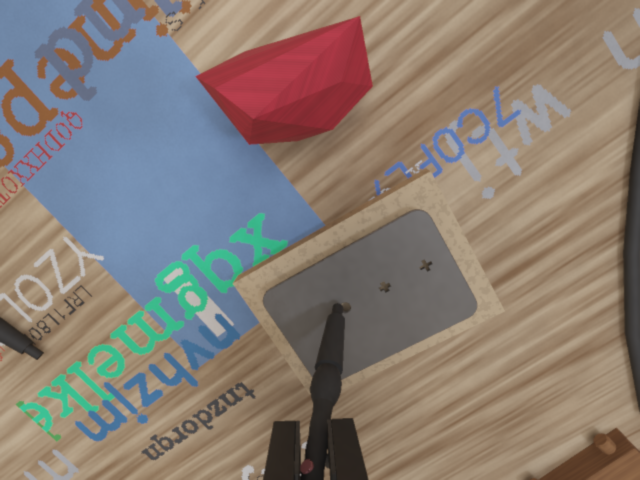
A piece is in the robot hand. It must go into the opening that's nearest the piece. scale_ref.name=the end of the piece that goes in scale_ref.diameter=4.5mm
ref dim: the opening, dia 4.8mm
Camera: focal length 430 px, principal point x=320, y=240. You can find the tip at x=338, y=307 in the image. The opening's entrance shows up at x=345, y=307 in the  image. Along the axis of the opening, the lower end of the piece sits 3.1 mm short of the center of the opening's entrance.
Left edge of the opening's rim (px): x=339, y=307
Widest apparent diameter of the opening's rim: 11 px
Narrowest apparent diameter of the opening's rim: 10 px
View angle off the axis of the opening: 25°
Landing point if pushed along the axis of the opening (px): x=338, y=303
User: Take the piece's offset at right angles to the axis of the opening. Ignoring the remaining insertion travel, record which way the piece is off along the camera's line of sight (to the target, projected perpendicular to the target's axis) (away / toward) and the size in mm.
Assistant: Toward, 1.8 mm
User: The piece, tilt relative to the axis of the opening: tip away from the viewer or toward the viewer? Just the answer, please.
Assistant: Toward
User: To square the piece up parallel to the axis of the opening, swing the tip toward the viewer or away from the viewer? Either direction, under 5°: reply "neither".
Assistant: Away
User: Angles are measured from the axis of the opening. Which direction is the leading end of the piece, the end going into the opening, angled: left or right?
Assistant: right
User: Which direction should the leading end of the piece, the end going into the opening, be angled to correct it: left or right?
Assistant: left
